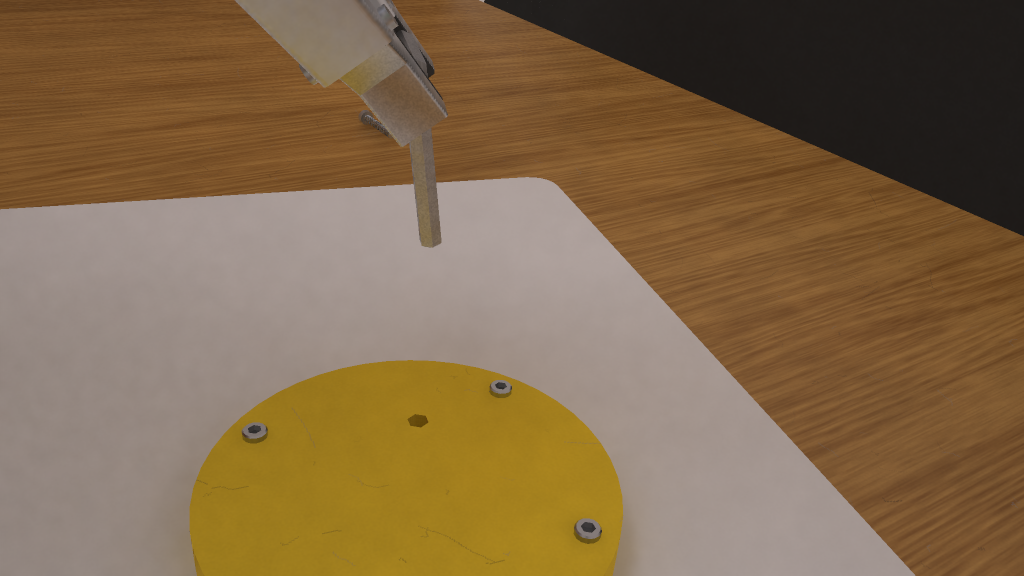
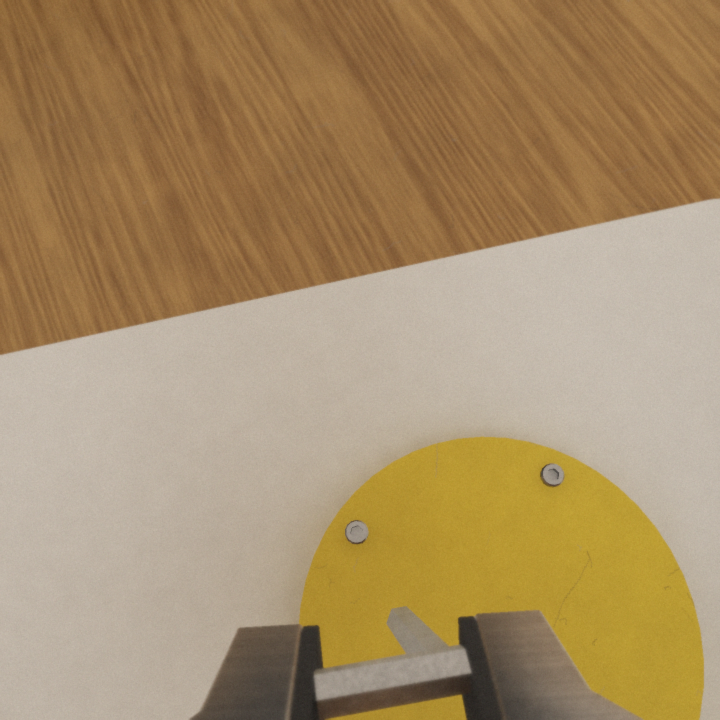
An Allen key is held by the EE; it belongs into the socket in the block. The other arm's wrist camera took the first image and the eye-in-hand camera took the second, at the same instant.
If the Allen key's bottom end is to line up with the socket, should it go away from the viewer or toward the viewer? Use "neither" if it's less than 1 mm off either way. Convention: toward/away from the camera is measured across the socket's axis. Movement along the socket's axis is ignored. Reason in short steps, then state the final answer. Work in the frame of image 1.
Tip at (430, 242), socket at (418, 420)
Gap along the axis ≈ 54.3 mm
Pushed straight in, it lands at (425, 415)
Its miss has a component of 5.6 px away from the viewer
Scale that way ≈ 2.29 px/mm
Offset = 5.6 / 2.29 = 2.4 mm
Answer: Toward
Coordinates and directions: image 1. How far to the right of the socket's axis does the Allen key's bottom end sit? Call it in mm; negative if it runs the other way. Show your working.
Tip at (430, 242), socket at (418, 420)
Gap along the axis ≈ 54.3 mm
Pushed straight in, it lands at (425, 415)
Its miss has a component of 6.9 px to the right
Scale that way ≈ 3.61 px/mm
Offset = 6.9 / 3.61 = 1.9 mm
Answer: 1.9
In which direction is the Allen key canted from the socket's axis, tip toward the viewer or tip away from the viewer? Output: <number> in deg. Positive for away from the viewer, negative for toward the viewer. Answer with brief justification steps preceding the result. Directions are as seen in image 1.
Tip at (430, 242)
30 mm back along its center line: (419, 131)
If it were straight, that would be at (434, 126)
The difference has a component of 4.5 px toward the viewer
At about 1.5 px/mm, that's 4.5 / 1.5 = 3.0 mm
Its tail end leans asin(3.0 / 30) = 6° that way, so its tip points away from the viewer
Answer: 6
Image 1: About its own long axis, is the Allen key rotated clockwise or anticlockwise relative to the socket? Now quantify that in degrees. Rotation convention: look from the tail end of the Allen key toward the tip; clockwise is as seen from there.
Clockwise, 7°
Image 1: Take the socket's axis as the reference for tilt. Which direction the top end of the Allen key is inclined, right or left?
It is inclined to the left.
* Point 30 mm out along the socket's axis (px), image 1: (420, 329)
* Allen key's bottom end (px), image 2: (400, 620)
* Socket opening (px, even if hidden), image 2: (406, 625)
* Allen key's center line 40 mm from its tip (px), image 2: (436, 663)
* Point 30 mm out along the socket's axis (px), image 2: (409, 628)
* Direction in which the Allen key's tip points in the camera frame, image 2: [-0.06, 0.25, 0.97]
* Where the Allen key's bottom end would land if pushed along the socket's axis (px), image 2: (397, 617)
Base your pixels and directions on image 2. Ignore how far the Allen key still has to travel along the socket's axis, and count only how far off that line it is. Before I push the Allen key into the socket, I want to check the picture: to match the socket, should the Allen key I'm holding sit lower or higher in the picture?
lower
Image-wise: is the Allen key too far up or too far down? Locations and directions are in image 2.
Too far up
